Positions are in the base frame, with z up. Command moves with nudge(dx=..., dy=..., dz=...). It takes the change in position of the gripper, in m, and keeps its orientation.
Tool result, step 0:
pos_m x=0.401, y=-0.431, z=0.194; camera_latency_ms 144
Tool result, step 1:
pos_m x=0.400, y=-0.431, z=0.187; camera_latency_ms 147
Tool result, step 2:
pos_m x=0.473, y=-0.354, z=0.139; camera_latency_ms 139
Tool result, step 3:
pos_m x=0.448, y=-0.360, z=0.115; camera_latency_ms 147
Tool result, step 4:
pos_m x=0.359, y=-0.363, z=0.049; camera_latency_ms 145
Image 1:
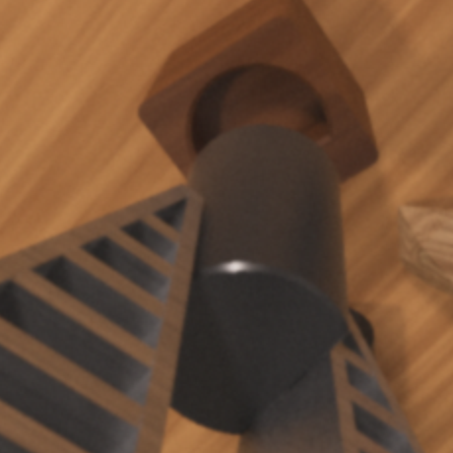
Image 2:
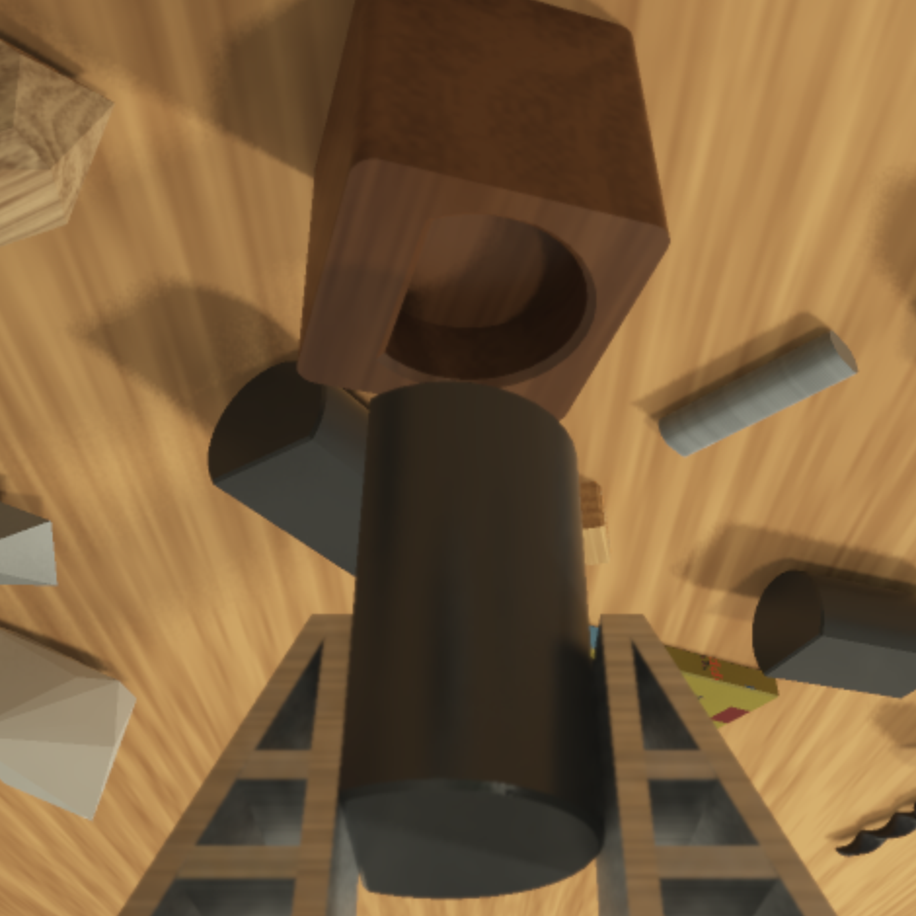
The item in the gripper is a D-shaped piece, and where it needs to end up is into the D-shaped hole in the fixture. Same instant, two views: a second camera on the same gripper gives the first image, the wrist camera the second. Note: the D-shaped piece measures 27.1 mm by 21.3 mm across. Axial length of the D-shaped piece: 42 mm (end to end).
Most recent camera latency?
145 ms
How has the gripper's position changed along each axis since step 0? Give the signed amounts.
x=-0.042, y=0.068, z=-0.145
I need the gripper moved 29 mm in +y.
nudge(dx=0.000, dy=0.029, dz=0.000)
